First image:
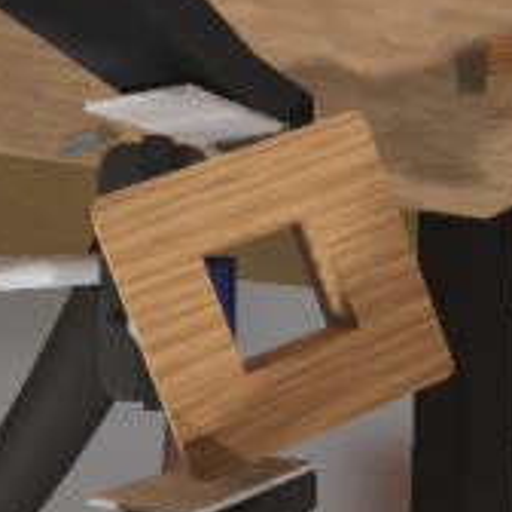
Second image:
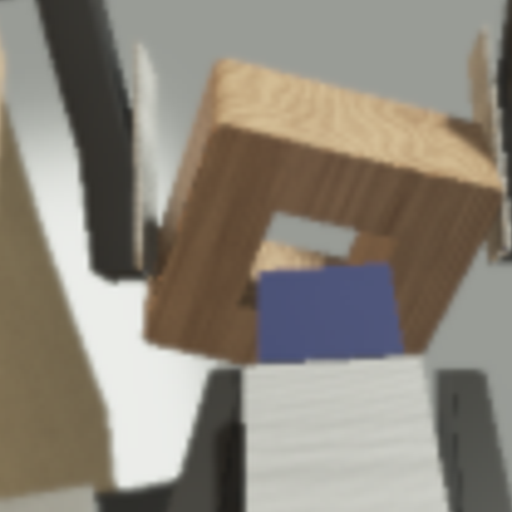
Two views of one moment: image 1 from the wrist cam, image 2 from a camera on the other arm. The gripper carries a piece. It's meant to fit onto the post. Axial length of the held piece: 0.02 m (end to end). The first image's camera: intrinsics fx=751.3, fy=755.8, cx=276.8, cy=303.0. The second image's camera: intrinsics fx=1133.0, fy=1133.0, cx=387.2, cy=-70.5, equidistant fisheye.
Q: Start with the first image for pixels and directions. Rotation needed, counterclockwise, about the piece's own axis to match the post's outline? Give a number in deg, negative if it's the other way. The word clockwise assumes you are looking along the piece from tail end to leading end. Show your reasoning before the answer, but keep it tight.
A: Across its leading end, its midline runs from (213, 174) to (303, 413)
Matched to the post, that would run from (257, 167) to (260, 423)
So it's rolled about 20° counterclockwise
Answer: -20

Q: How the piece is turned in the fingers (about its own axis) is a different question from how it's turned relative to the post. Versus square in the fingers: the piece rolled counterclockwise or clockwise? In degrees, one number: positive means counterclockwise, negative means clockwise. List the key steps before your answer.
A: Across its leading end, its midline runs from (213, 174) to (303, 413)
Square in the fingers, that would run from (257, 167) to (260, 423)
So it's rolled about 20° counterclockwise
Answer: +20

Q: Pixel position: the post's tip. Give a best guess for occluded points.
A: (195, 298)

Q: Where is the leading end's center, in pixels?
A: (259, 295)

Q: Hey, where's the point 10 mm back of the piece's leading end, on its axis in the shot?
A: (269, 293)

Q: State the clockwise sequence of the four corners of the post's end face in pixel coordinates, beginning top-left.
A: (161, 264), (228, 264), (229, 332), (161, 333)

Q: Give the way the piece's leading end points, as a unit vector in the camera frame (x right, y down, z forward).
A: [-0.22, 0.02, 0.98]

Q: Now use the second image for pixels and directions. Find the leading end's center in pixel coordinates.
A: (317, 274)

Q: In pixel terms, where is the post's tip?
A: (324, 305)

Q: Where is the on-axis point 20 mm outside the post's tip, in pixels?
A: (317, 222)

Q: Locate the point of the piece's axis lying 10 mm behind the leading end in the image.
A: (313, 236)

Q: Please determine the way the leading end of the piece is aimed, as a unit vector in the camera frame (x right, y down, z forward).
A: [0.12, 0.40, -0.91]

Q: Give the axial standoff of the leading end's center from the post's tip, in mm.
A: 18.9 mm

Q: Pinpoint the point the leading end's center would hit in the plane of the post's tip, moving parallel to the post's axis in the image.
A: (323, 353)

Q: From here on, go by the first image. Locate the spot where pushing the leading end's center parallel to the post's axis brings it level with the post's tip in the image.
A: (242, 296)
